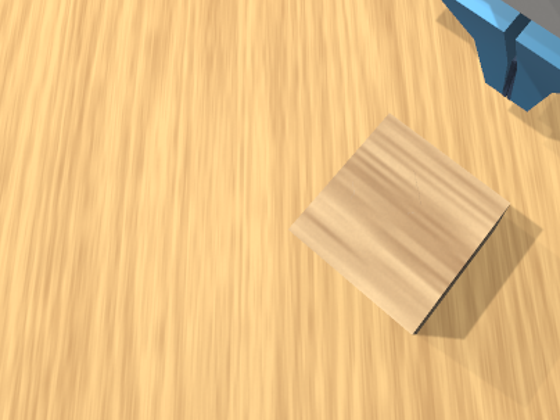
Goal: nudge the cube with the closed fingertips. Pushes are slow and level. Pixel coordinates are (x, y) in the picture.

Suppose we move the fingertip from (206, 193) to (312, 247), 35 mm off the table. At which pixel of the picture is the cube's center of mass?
(403, 229)

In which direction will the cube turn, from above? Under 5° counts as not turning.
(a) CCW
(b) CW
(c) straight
a
